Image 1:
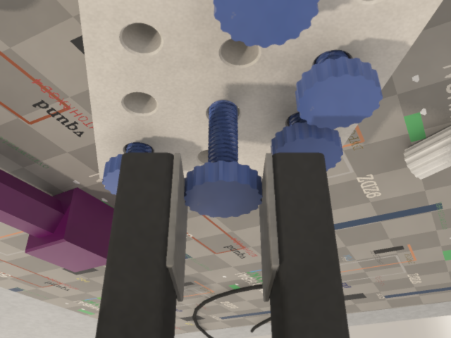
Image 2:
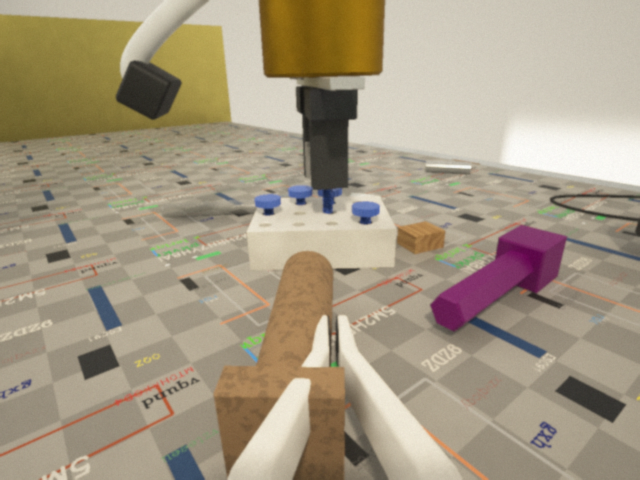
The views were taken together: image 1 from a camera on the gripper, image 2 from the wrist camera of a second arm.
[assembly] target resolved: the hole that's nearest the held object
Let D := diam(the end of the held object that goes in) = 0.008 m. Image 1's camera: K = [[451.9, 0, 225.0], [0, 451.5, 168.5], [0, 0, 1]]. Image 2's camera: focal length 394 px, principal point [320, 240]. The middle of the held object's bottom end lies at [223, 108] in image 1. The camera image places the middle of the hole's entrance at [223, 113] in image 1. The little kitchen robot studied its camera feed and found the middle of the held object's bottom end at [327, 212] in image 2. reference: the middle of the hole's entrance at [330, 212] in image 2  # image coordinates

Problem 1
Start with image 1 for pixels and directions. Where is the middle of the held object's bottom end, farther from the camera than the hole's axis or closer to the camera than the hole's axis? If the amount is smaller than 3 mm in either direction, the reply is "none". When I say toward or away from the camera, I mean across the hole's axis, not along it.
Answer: none
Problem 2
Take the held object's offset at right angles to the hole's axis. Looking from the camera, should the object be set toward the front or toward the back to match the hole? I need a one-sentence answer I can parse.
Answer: It should be set toward the back.
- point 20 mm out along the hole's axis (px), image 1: [223, 174]
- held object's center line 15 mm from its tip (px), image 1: [223, 154]
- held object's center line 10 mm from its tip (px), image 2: [327, 199]
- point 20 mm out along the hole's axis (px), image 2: [330, 185]
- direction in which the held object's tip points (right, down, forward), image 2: [0.02, 0.92, 0.39]
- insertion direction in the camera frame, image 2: [0.02, 0.92, 0.39]
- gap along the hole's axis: 0.2 mm
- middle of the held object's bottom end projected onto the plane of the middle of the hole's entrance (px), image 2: [327, 212]
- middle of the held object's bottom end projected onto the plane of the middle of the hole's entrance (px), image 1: [223, 108]
